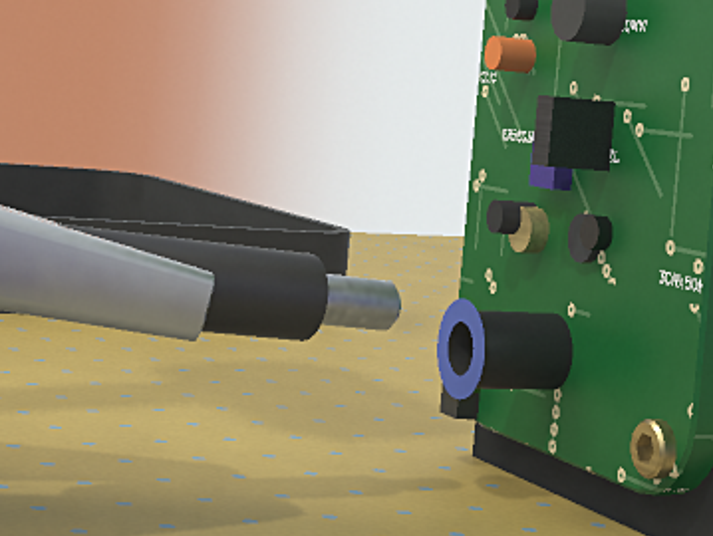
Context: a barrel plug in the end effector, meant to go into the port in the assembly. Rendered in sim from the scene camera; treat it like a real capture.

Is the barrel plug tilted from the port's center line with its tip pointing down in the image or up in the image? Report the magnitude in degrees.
3 degrees down
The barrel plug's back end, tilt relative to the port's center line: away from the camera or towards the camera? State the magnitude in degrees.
7 degrees towards
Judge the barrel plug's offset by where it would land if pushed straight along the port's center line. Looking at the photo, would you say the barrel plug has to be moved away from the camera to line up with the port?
Yes
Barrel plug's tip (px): (391, 306)
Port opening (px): (460, 348)
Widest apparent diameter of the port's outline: 54 px
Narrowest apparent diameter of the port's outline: 25 px
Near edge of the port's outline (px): (473, 349)
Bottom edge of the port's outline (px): (460, 375)
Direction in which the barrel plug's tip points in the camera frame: [0.84, 0.15, 0.52]
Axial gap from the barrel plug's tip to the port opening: 9.2 mm
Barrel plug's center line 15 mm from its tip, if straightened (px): (265, 301)
